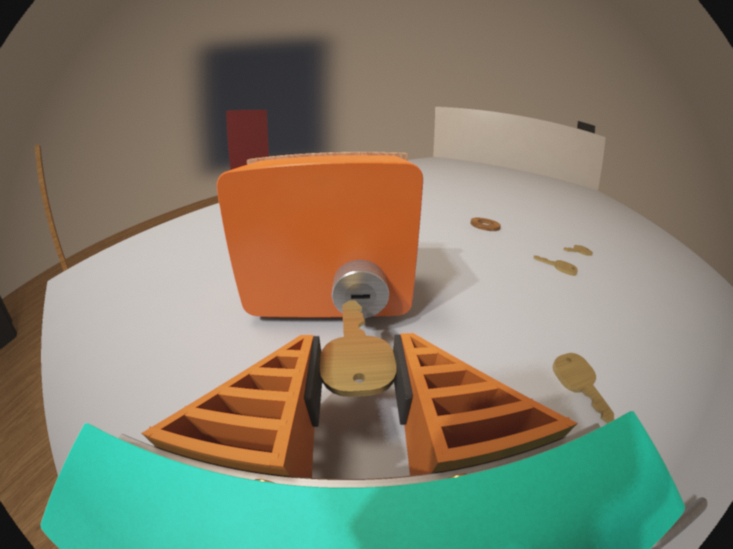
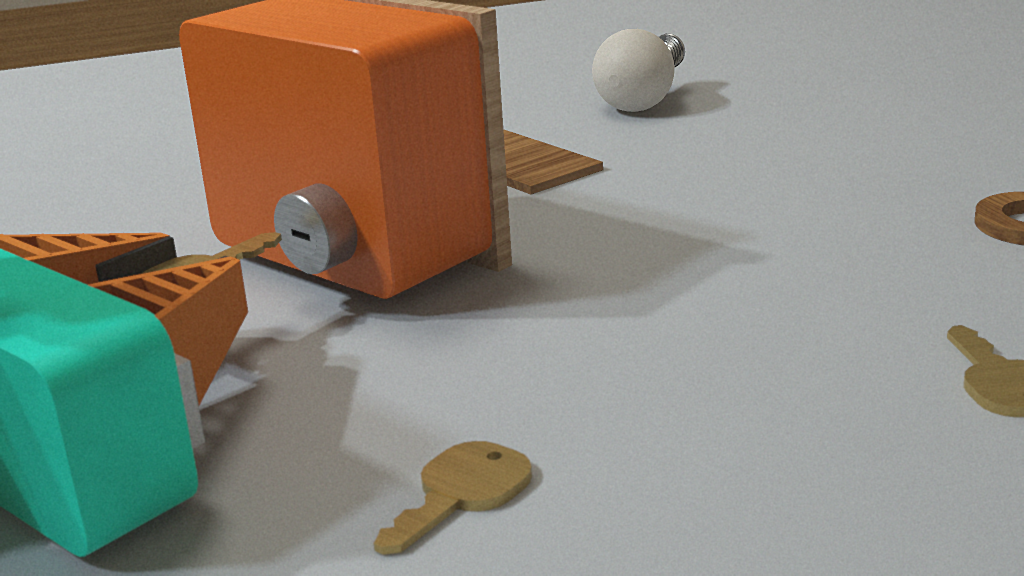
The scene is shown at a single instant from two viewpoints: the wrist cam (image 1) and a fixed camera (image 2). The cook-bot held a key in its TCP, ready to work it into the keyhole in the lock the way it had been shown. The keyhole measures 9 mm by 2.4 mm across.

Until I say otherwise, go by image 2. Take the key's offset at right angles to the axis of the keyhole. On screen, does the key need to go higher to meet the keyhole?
No

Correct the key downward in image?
Yes

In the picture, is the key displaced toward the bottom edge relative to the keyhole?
No

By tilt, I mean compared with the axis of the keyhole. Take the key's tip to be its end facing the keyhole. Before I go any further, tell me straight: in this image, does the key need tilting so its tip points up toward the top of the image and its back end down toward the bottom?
No

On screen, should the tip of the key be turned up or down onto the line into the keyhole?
down

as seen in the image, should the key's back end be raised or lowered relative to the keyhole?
it should be raised.

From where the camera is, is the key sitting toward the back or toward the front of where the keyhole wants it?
back

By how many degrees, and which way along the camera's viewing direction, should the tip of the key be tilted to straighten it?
3° toward the camera

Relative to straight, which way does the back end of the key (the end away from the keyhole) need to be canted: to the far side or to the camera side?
Far side
